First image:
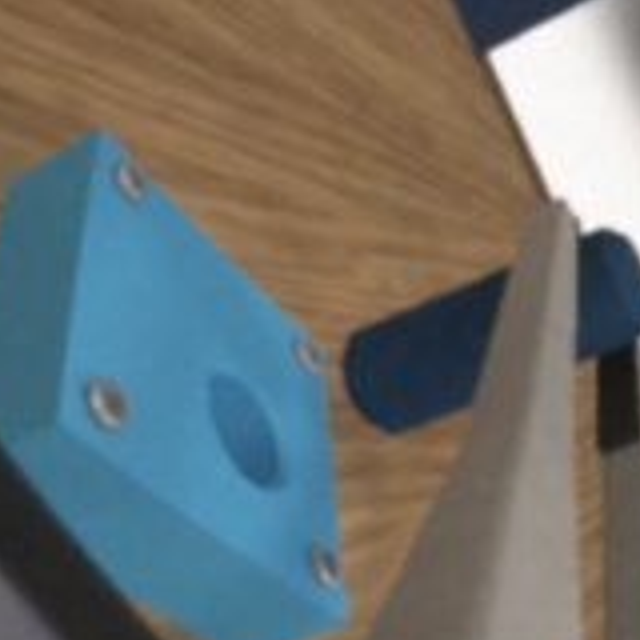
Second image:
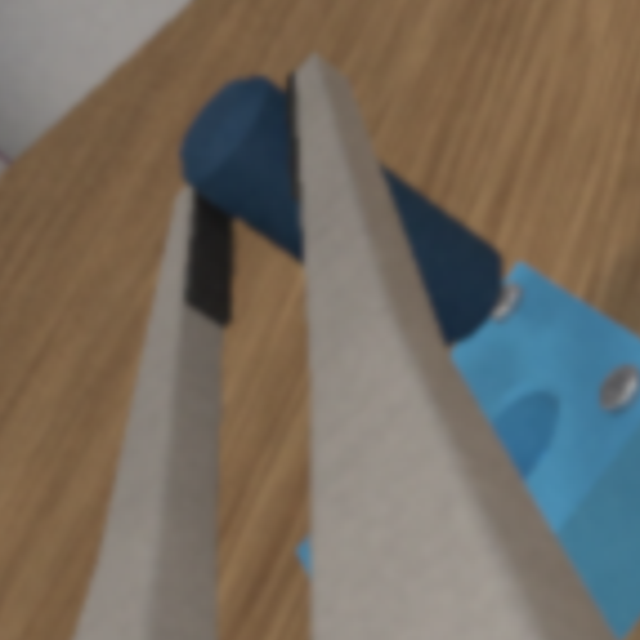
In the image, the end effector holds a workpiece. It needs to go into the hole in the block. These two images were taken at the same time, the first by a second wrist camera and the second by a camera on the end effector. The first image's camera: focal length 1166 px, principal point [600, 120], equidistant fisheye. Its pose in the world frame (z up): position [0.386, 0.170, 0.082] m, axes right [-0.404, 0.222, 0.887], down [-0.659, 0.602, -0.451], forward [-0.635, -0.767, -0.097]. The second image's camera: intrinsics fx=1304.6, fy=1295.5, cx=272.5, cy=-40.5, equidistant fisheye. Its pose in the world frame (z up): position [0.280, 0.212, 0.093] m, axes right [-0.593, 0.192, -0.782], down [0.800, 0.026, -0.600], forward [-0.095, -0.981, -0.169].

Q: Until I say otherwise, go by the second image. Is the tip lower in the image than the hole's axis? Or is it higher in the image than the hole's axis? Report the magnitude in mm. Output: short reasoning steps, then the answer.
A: Tip at [471, 305], hole at [506, 442]
Gap along the axis ≈ 10.3 mm
Pushed straight in, it lands at [534, 349]
Its miss has a component of 92.7 px toward the top of the picture
Scale that way ≈ 8.58 px/mm
Offset = 92.7 / 8.58 = 10.8 mm
So: higher, 10.8 mm
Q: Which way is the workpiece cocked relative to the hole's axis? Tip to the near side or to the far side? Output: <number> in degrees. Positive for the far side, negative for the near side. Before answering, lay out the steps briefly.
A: If it were straight, the workpiece would be seen about 64° from end-on
It's seen about 60° from end-on
Its rear end leans 64 - 60 = 4° to the near side, so its tip points to the far side
So: 4
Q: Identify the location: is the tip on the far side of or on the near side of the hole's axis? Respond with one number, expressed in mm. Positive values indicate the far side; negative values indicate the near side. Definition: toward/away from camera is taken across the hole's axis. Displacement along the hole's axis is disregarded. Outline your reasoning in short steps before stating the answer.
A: The second image: tip at [471, 305], hole at [506, 442]
The first image: tip at [362, 387], hole at [250, 427]
Let g be the gap along the axis, d the offset away from the second image's camera, and s the offset downward in the second image
s ≈ -10.8 mm
In the second image it looks 12.3 mm out along the axis: 0.86 g + 0.51 d + 0.02 s = 12.3
In the first image it looks 1.4 mm across the axis (down is positive): -0.77 d - 0.64 s = 1.4
Solving: g = 10.3 mm, d = 7.2 mm
So: 7.2
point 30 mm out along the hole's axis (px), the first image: [466, 325]
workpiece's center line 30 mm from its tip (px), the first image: [575, 301]
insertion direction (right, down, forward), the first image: [-0.89, 0.45, 0.10]
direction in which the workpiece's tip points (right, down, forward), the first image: [-0.90, 0.40, 0.14]
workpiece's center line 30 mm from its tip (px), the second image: [272, 164]
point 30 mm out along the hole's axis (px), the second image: [300, 307]
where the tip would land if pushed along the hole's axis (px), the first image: [296, 418]
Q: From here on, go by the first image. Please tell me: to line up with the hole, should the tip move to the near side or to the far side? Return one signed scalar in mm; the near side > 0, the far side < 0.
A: 12.9
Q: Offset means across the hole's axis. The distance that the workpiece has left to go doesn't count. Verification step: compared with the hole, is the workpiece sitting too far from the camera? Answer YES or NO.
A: YES
